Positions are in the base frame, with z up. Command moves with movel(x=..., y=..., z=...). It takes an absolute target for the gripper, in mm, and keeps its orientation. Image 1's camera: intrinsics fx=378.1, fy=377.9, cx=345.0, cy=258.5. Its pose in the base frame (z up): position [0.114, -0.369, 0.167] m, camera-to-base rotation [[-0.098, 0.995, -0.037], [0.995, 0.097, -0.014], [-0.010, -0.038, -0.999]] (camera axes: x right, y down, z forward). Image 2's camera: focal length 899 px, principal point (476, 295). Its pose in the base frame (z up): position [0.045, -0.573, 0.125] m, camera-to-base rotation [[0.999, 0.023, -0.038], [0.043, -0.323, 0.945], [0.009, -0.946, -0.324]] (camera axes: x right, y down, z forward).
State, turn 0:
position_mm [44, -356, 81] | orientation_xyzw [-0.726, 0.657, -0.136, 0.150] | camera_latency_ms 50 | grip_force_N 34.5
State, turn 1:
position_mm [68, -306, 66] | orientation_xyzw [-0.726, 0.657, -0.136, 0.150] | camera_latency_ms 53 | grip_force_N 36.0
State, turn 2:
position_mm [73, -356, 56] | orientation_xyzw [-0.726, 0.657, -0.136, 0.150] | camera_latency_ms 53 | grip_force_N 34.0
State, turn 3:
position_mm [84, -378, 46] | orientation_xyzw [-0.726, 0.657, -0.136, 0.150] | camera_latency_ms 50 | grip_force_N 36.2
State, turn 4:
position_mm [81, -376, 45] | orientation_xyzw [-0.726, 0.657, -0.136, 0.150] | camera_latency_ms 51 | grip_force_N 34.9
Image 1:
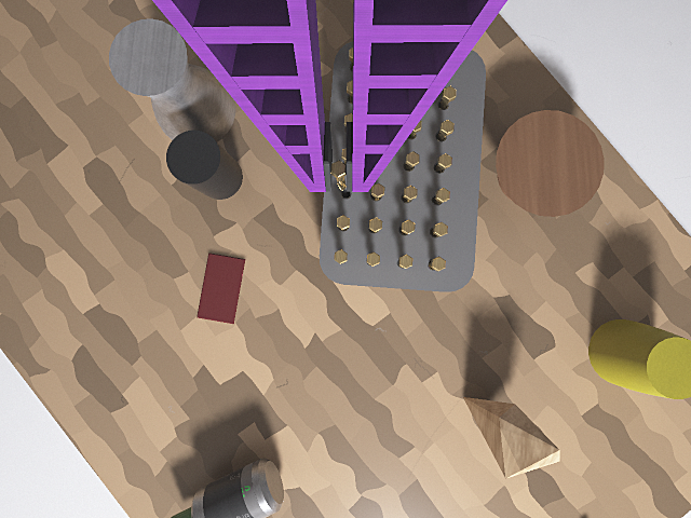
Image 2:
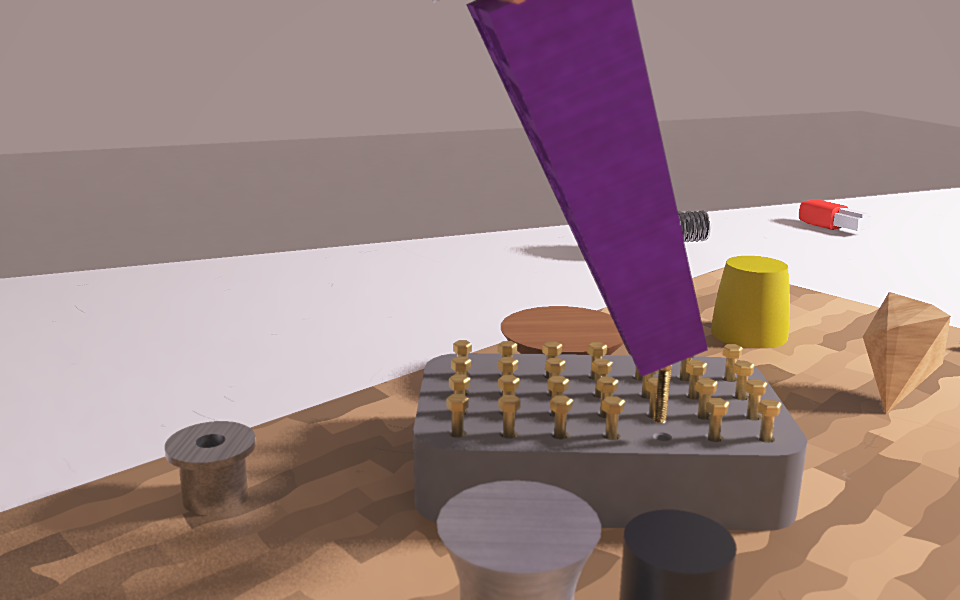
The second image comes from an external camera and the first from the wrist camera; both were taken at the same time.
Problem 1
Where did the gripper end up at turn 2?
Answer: [73, -356, 56]

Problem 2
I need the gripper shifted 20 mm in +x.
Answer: movel(x=101, y=-376, z=45)
